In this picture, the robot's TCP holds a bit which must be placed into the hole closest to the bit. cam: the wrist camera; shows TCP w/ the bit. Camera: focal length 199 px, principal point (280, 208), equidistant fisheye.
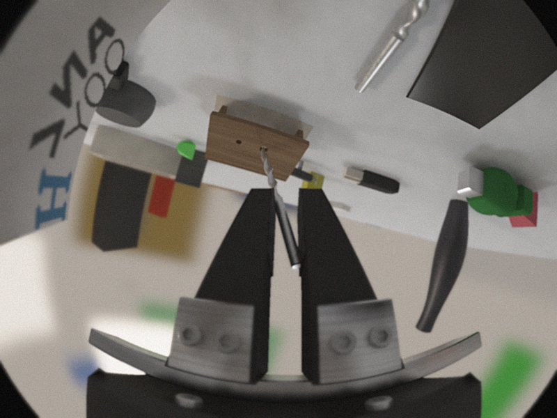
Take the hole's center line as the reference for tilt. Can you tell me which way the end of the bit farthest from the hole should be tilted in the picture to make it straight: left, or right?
Left

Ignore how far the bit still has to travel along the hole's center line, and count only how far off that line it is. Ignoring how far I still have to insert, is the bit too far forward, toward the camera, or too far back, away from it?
It's too far forward.

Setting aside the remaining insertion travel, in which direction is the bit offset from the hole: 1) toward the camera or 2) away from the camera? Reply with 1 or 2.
1

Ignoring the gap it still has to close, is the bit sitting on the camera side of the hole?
Yes

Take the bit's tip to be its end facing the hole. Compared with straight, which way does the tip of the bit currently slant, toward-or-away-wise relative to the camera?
Away from the camera
